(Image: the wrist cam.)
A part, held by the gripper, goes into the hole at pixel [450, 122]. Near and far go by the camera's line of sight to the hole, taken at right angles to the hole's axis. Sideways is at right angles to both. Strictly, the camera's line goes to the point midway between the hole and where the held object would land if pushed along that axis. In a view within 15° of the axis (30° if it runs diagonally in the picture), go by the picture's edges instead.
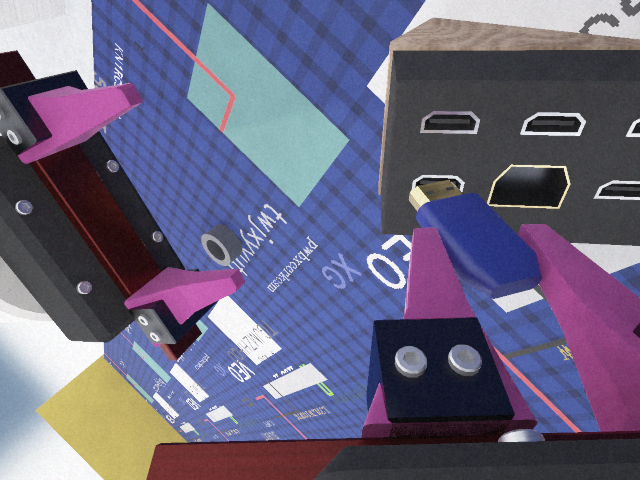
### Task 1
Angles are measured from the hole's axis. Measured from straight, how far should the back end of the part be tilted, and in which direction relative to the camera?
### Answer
9°, toward the camera
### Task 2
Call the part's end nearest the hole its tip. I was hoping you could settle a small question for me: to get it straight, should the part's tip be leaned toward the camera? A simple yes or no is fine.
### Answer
No
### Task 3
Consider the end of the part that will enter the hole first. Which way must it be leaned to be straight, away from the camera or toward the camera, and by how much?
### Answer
Away from the camera, 9°
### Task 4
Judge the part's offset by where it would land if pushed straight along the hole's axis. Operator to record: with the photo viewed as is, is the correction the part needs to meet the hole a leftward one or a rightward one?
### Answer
Rightward
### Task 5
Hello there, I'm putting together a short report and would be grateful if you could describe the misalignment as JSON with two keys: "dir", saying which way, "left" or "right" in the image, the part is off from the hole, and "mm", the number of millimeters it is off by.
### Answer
{"dir": "left", "mm": 9.3}
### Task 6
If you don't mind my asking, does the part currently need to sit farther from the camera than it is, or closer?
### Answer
closer
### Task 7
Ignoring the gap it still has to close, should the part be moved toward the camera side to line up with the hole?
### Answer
Yes
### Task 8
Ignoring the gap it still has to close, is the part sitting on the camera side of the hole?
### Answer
No
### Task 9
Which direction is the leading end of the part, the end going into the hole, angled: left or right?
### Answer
left
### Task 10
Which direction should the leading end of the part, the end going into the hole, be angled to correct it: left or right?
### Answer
right
